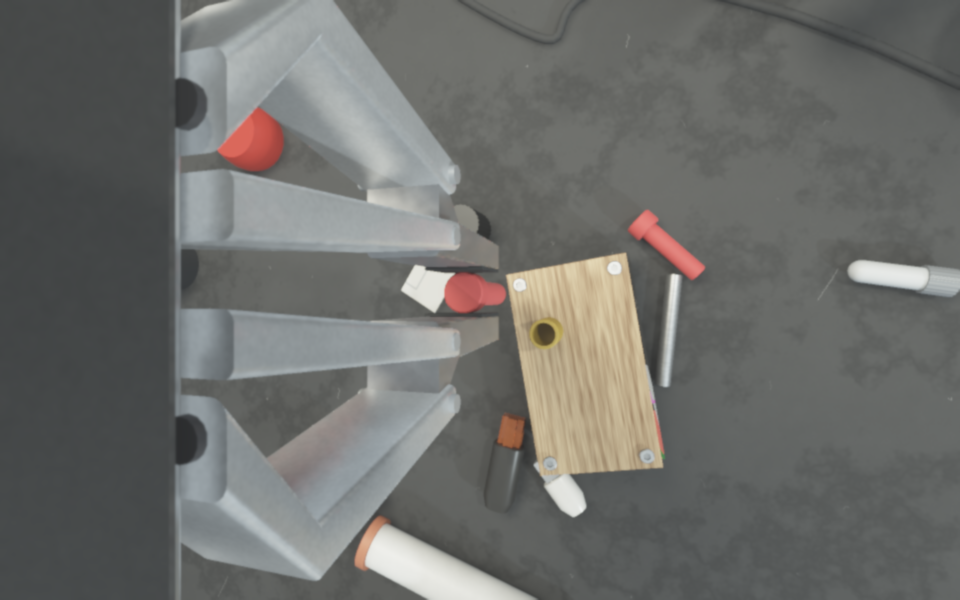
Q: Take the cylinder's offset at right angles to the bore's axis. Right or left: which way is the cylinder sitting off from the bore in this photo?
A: left
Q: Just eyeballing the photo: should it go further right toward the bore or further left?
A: It should go further right.
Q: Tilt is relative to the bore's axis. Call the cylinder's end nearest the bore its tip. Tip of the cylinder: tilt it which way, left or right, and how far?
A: 2° to the left
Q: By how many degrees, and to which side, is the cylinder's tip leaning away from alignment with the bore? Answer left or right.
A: 2 degrees, right
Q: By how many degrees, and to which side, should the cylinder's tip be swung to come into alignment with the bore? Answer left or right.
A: 2 degrees, left
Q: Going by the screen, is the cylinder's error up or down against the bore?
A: The error is up on the screen.
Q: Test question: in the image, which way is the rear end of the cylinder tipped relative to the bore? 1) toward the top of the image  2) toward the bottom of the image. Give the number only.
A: 1
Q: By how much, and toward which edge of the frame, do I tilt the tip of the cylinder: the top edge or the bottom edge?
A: 2° toward the top edge
